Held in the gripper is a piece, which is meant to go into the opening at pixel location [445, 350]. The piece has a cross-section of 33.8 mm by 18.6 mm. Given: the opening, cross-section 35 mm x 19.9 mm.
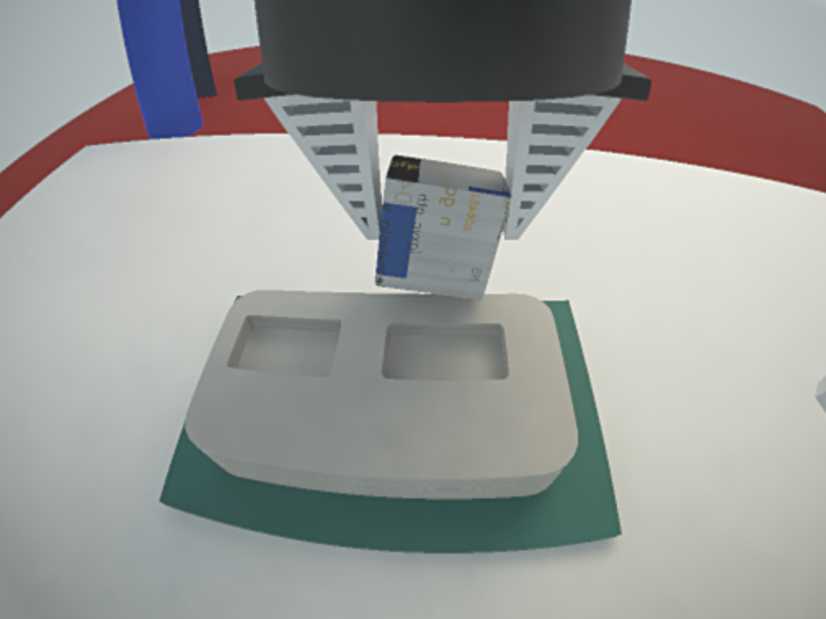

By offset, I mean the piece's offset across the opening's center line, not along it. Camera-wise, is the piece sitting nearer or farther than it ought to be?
farther
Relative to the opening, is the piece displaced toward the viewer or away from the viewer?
Away from the viewer
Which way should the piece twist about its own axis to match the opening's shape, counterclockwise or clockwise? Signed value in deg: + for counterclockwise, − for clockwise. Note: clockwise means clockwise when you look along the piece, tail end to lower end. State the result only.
-0.3
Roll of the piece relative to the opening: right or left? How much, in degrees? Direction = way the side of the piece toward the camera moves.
right, 0.3°
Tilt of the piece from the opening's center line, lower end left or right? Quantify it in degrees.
left, 10.0°
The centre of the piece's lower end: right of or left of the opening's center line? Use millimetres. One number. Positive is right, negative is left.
-4
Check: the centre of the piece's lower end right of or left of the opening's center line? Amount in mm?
left, 4 mm
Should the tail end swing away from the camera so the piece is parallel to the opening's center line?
no
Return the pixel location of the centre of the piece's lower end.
(429, 276)
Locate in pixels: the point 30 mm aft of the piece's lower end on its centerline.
(445, 191)
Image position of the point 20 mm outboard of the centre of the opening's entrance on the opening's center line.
(445, 303)
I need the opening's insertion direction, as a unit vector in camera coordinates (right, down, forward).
[0.00, 0.77, 0.64]
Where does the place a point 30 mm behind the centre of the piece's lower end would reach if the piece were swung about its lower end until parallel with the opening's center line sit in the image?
(427, 197)
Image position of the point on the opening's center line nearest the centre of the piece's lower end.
(445, 341)
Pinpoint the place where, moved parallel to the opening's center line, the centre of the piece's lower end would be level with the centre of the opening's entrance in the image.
(429, 285)
